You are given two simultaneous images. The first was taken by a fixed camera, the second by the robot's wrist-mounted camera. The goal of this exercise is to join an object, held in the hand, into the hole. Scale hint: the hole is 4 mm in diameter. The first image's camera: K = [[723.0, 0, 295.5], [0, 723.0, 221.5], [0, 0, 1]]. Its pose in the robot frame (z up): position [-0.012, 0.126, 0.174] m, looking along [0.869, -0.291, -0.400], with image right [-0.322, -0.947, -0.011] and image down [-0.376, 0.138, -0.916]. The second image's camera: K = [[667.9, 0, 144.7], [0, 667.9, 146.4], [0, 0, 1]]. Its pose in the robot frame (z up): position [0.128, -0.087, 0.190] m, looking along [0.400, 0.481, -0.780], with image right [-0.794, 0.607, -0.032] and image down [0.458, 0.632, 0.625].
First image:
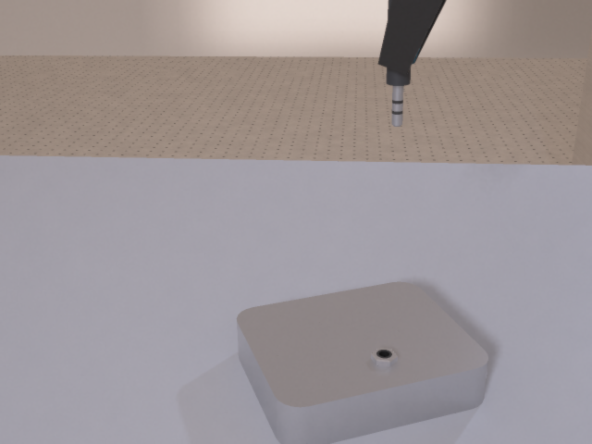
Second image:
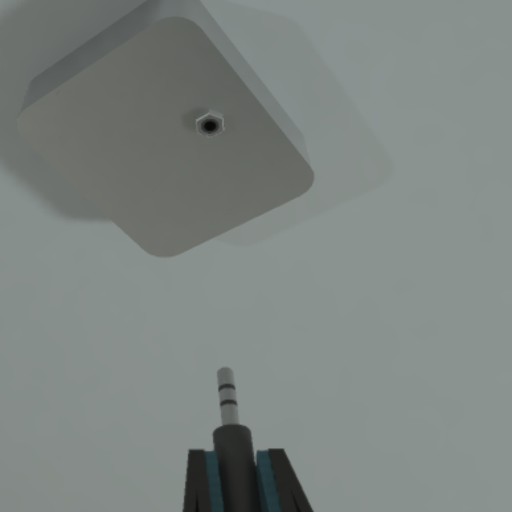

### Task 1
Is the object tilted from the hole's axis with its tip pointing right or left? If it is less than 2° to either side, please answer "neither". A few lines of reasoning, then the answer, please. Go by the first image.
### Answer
Tip at [397, 125]
10 mm back along its center line: [397, 95]
If it were straight, that would be at [398, 95]
The difference has a component of 0.5 px left
At about 3.17 px/mm, that's 0.5 / 3.17 = 0.2 mm
Its rear end leans asin(0.2 / 10) = 1° that way, so its tip points right
So: neither
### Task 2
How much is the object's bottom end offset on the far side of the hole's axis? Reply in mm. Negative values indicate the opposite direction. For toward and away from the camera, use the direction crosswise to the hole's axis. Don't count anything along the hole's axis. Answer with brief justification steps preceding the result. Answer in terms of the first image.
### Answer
The first image: tip at [397, 125], hole at [384, 354]
The second image: tip at [224, 370], hole at [210, 126]
Let g be the gap along the axis, d the offset away from the first image's camera, and s the offset to the right in the first image
s ≈ 0.7 mm
In the first image it looks 73.1 mm out along the axis: 0.83 g + 0.56 d = 73.1
In the second image it looks -0.6 mm across the axis (right is positive): -1.0 d - 0.07 s = -0.6
Solving: g = 87.7 mm, d = 0.6 mm
So: 0.6
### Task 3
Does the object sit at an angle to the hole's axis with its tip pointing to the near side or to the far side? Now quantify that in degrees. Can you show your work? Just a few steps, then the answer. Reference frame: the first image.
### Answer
If it were straight, the object would be seen about 74° from end-on
It's seen about 72° from end-on
Its rear end leans 74 - 72 = 2° to the near side, so its tip points to the far side
So: Far side, 2°
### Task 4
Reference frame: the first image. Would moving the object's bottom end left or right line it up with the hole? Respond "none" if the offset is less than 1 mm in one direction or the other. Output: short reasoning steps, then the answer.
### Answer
Tip at [397, 125], hole at [384, 354]
Gap along the axis ≈ 87.5 mm
Pushed straight in, it lands at [386, 353]
Its miss has a component of 2.0 px right
Scale that way ≈ 2.71 px/mm
Offset = 2.0 / 2.71 = 0.7 mm
So: none
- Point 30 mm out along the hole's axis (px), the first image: [387, 282]
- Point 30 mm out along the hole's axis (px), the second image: [214, 190]
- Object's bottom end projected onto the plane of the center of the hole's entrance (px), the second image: [207, 124]
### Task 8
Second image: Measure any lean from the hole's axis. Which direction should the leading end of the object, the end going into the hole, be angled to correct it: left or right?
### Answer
right
